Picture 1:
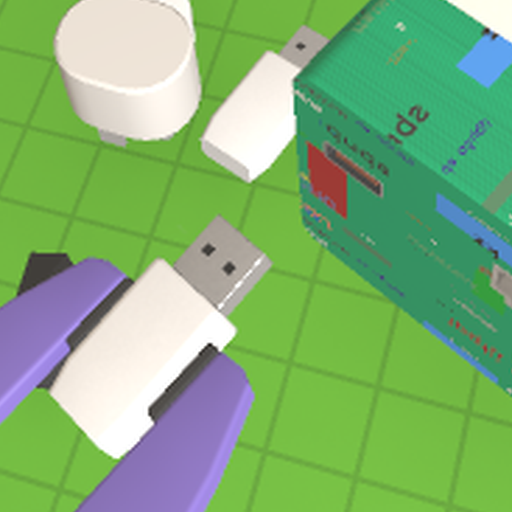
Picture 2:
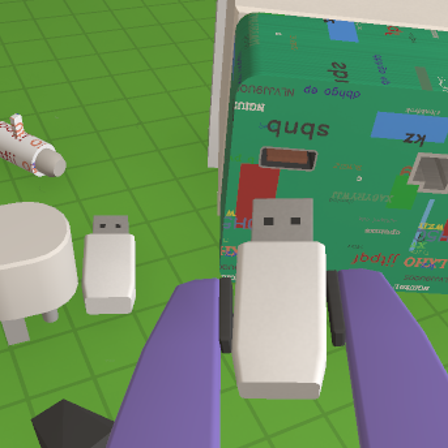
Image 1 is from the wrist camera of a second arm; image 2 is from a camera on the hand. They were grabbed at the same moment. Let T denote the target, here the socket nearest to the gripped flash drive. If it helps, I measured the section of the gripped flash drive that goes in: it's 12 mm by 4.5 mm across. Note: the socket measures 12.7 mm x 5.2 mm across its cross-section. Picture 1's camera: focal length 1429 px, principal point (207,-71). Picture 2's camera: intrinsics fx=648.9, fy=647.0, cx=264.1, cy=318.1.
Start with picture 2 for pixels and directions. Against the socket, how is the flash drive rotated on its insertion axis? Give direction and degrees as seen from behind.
Anticlockwise 10°
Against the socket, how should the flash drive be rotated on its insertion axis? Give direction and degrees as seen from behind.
Clockwise 10°
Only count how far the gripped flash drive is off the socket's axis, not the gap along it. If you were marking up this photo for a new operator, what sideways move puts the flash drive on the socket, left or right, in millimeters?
Right, 1.9 mm
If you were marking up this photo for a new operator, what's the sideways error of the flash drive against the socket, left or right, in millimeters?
Left, 1.9 mm
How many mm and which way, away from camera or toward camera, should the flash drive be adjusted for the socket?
7.4 mm away from the camera.
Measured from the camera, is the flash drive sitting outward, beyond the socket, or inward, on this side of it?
Inward
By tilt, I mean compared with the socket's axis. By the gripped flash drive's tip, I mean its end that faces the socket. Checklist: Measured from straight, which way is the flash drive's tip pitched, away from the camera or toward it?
The tip is pitched 12° toward the camera.
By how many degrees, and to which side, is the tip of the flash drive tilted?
5° to the right
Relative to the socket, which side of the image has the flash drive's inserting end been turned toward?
Right
